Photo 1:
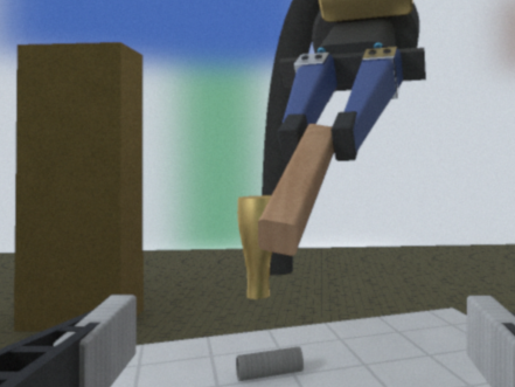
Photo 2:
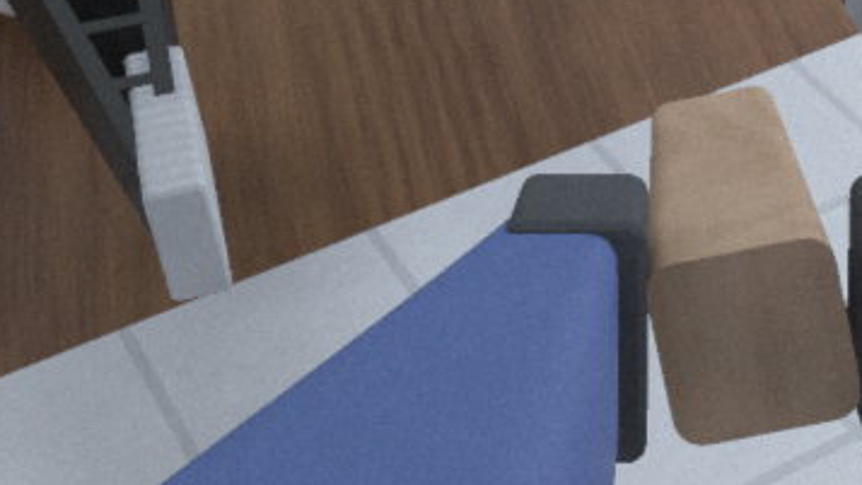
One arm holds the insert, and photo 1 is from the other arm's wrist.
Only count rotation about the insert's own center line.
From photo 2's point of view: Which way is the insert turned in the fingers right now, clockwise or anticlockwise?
anticlockwise
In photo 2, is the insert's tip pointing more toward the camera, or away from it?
away
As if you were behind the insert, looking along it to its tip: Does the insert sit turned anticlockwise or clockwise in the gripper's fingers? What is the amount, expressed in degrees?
12 degrees anticlockwise
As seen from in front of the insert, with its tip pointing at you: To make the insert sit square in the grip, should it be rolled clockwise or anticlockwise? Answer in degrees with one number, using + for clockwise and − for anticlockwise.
-12
